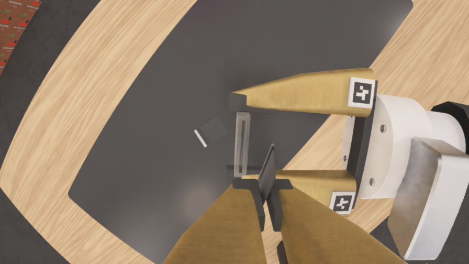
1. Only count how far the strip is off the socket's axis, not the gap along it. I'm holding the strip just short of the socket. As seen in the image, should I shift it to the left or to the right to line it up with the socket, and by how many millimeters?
To the left, 8.4 mm
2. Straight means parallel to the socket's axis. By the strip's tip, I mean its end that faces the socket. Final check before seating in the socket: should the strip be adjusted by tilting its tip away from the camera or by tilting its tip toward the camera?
It should be adjusted by tilting its tip 2° toward the camera.
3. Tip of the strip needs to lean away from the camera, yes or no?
No
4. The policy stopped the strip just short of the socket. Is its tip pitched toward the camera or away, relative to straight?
Its tip is pitched away from the camera.
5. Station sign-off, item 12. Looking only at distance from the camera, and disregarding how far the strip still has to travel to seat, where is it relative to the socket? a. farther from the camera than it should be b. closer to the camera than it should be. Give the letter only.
a
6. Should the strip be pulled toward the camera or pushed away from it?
pulled
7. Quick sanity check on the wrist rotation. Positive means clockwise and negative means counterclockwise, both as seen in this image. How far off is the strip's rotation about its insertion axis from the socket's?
16°
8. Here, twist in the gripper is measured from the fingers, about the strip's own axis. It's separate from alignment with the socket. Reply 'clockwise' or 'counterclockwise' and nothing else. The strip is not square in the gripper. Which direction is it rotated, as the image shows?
clockwise
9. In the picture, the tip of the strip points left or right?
right
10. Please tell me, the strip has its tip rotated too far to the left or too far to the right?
Too far to the right.
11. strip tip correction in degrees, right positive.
-8
